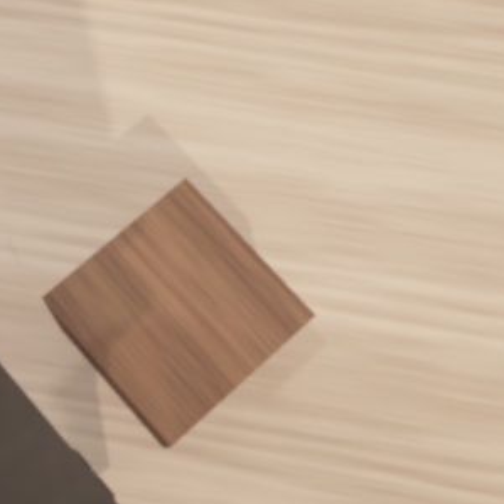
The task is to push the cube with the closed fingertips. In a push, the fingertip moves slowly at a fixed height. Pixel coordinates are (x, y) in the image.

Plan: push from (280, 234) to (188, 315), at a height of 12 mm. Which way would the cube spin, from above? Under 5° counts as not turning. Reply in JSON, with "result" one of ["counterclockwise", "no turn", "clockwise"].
{"result": "no turn"}
